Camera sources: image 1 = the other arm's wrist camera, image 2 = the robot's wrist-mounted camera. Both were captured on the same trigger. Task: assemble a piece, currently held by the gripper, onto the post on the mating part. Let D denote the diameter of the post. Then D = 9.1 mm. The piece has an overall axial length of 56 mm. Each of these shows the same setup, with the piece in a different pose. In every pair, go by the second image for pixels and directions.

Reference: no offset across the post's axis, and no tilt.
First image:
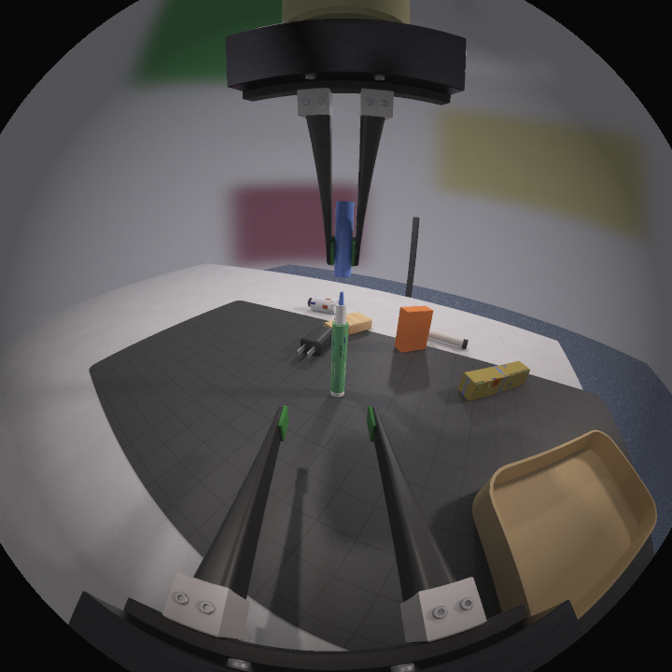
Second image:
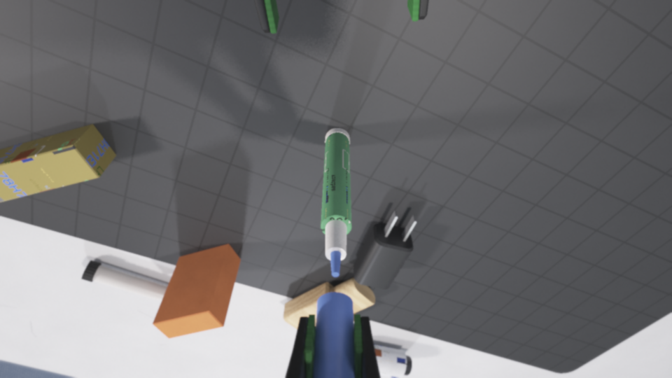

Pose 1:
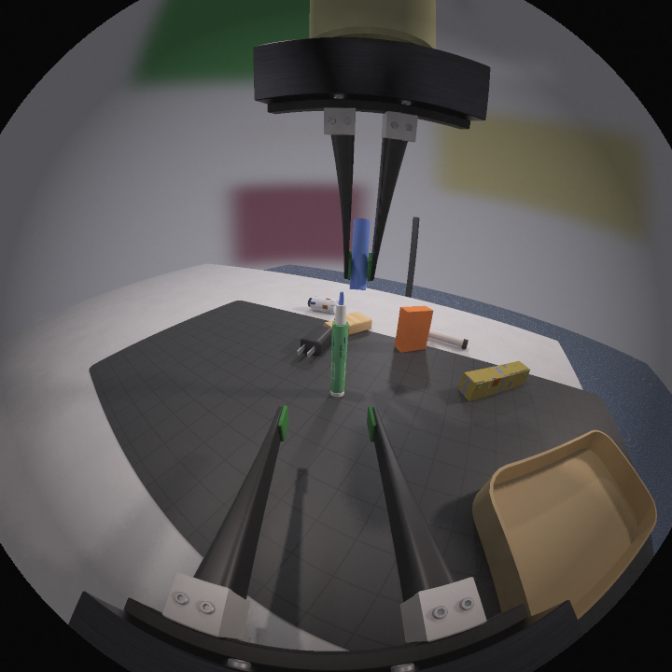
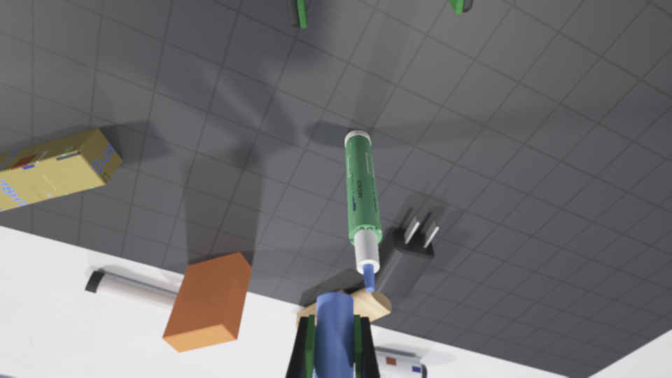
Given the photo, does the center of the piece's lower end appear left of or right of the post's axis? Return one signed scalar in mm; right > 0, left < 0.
-12
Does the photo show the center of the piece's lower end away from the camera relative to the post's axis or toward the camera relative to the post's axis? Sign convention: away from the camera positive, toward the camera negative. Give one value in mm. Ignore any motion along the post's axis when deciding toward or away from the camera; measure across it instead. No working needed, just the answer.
2
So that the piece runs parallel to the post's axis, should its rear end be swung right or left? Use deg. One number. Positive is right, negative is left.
2
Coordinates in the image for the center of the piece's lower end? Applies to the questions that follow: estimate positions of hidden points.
(335, 299)

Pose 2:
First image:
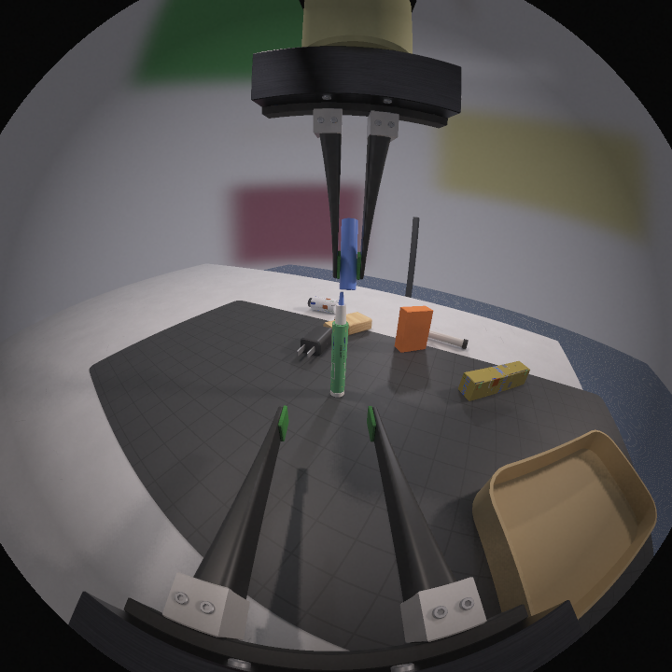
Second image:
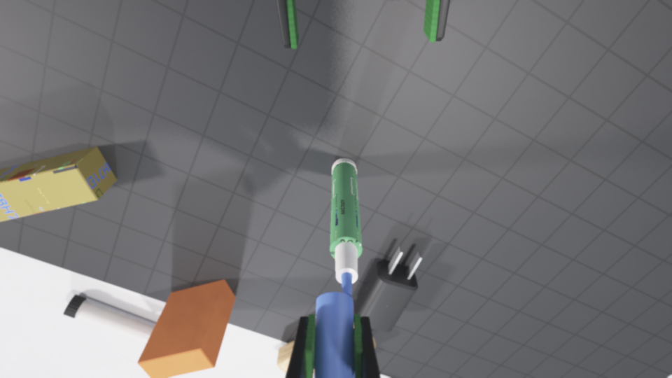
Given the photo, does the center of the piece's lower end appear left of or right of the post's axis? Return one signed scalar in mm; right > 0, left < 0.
-4
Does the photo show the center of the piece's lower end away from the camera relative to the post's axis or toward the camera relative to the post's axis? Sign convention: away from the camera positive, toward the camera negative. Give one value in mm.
0
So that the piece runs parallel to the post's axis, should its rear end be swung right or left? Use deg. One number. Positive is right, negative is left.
0
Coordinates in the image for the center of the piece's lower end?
(334, 300)

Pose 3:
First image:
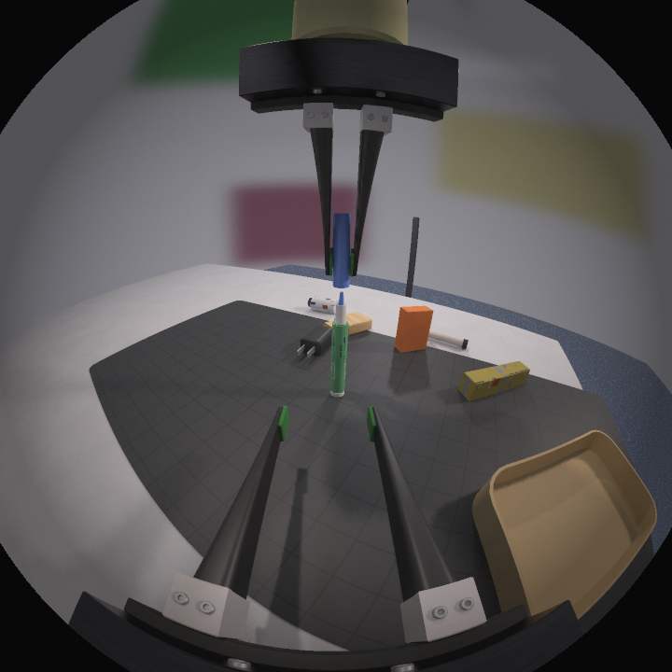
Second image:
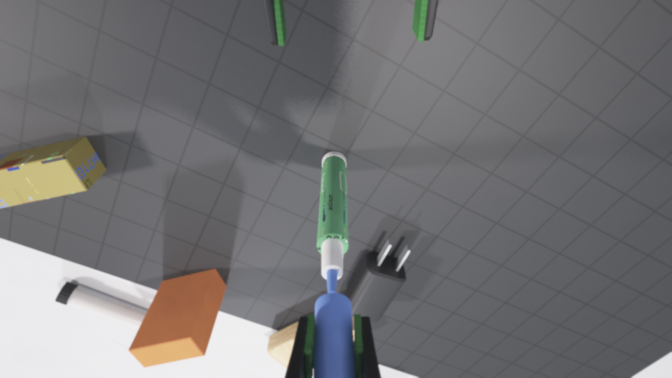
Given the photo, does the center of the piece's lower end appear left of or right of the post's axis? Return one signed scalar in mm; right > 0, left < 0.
1
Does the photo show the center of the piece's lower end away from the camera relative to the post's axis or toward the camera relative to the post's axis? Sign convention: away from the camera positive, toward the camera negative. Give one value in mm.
2
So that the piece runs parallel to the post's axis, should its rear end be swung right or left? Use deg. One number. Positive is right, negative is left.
-2
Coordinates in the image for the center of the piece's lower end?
(333, 305)

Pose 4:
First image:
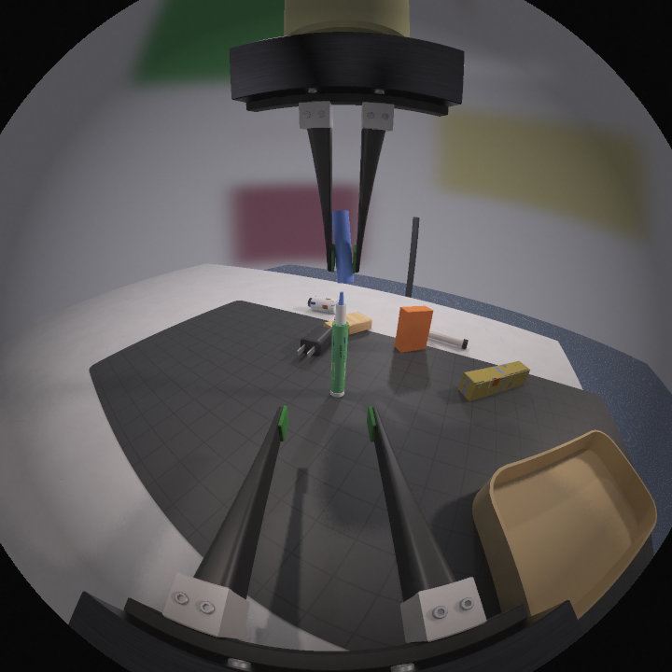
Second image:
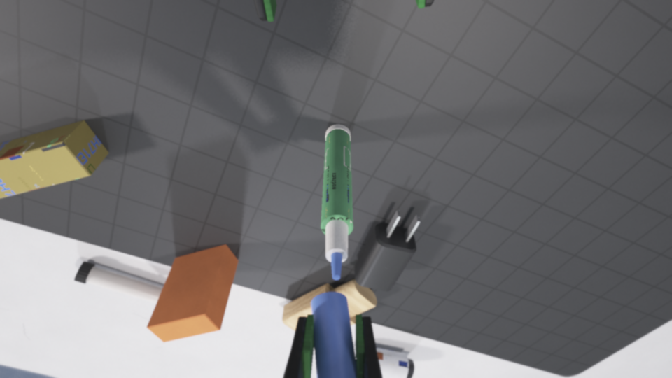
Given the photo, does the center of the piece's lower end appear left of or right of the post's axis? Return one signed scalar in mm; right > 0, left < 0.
-2
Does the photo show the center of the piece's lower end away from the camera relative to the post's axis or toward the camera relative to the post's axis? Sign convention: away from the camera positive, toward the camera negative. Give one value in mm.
5
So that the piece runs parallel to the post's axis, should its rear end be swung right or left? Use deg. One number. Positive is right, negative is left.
-7
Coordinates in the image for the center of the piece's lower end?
(329, 300)
